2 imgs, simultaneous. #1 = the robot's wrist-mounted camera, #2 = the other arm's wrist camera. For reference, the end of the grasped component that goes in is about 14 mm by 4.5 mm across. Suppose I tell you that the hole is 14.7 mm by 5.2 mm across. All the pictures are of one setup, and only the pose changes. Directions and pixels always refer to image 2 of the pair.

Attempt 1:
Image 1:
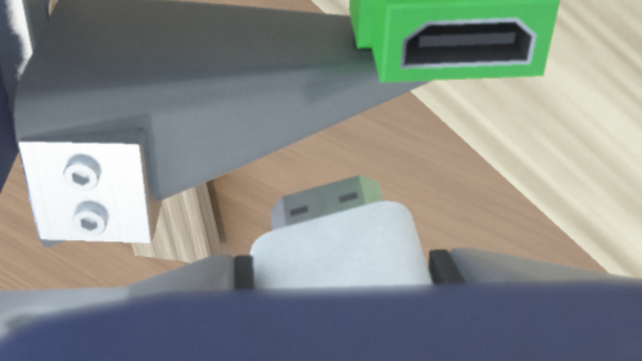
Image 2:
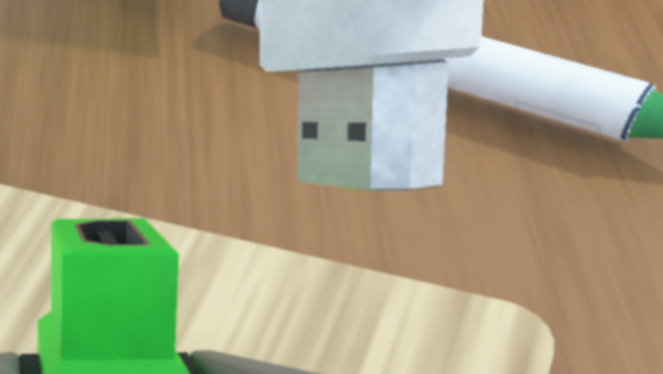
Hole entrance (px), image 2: [108, 232]
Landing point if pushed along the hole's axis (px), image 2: [349, 262]
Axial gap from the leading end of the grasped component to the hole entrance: 6.2 mm

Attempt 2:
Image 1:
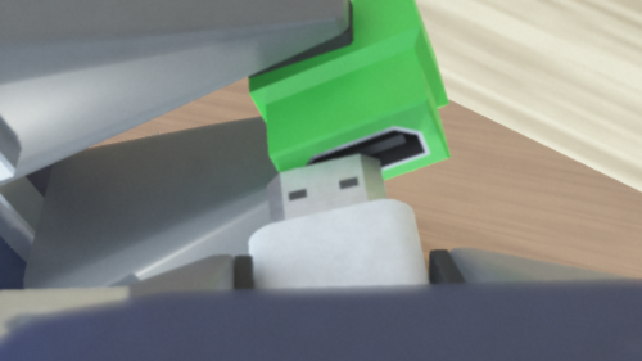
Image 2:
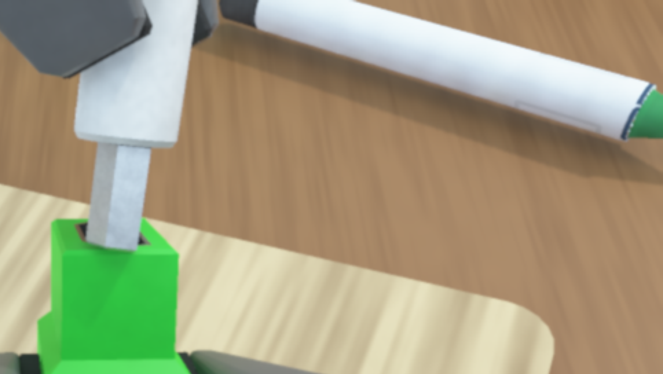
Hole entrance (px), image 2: [108, 232]
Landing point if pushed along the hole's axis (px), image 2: [113, 240]
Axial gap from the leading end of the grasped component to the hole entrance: 0.4 mm

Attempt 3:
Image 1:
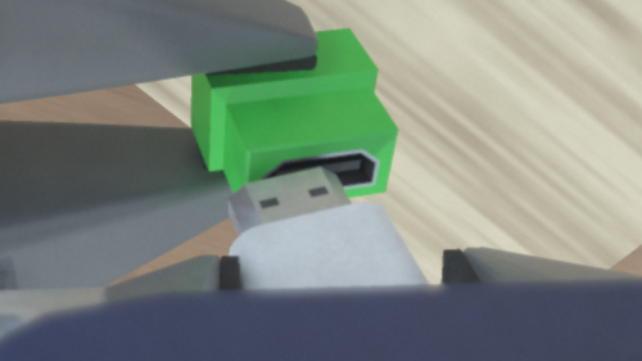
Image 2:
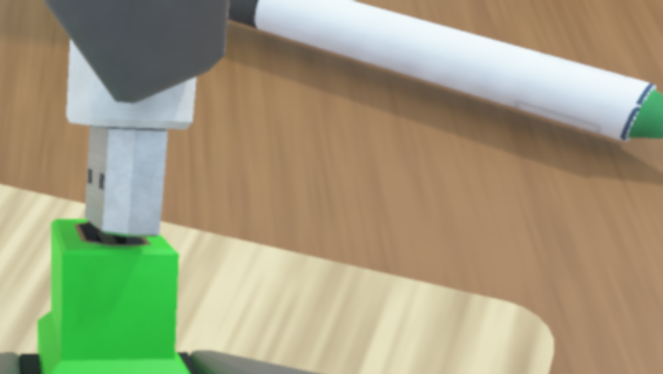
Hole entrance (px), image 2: [108, 232]
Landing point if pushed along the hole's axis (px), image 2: [116, 241]
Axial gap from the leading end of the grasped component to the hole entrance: 1.4 mm

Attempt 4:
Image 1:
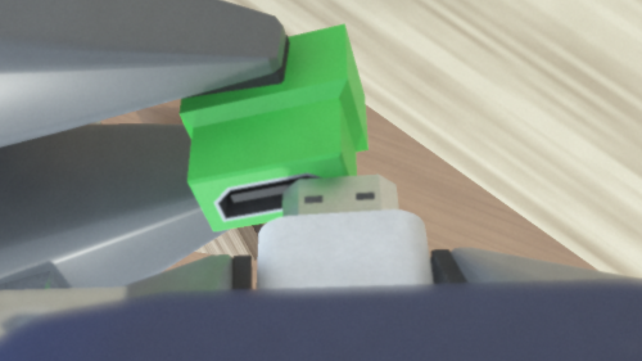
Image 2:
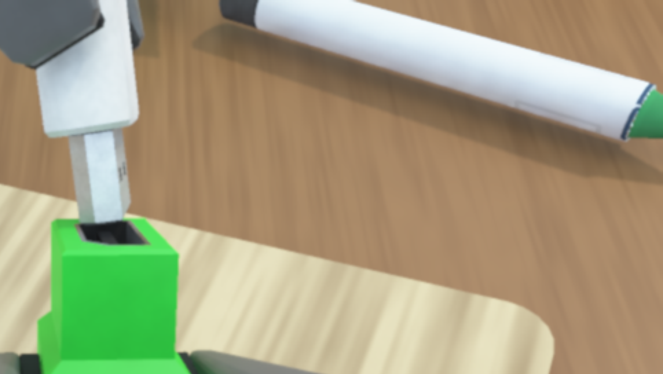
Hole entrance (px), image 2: [108, 232]
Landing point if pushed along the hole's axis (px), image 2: [105, 219]
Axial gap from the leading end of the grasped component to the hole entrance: 0.5 mm

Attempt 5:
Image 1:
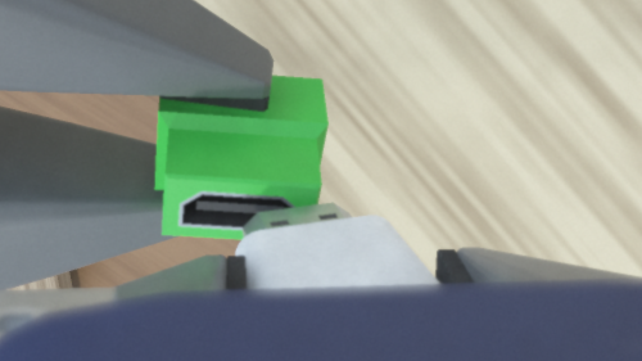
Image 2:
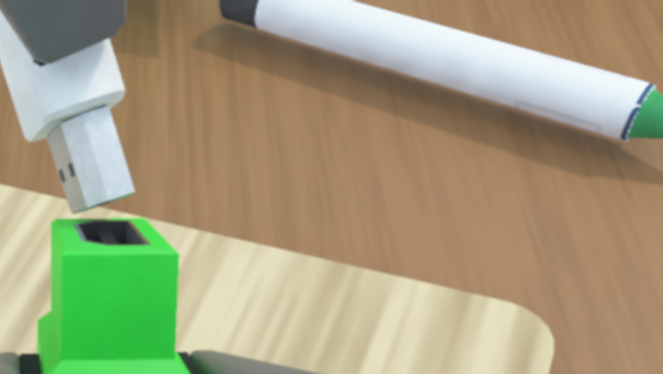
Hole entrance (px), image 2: [108, 232]
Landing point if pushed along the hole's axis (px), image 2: [99, 221]
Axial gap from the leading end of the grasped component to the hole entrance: 1.6 mm

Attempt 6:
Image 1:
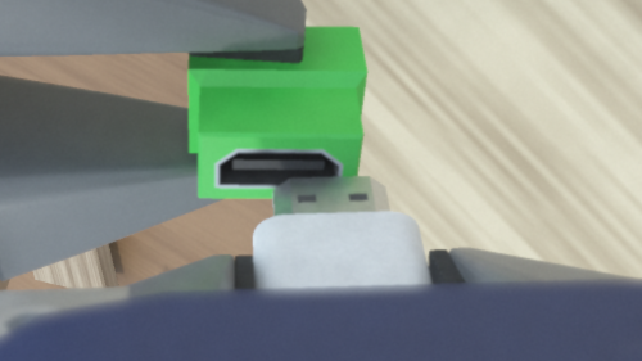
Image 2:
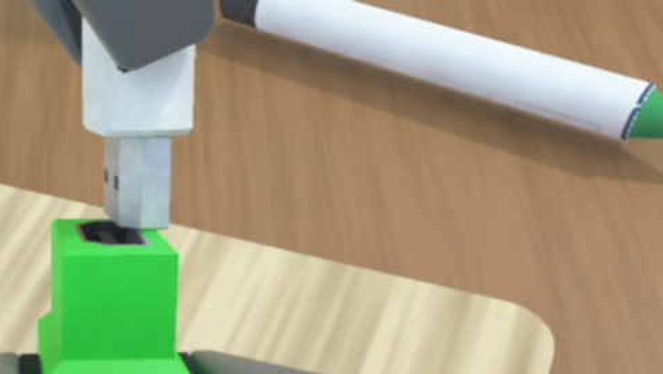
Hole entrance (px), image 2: [108, 232]
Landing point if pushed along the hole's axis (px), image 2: [132, 222]
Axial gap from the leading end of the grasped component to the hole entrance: 0.2 mm
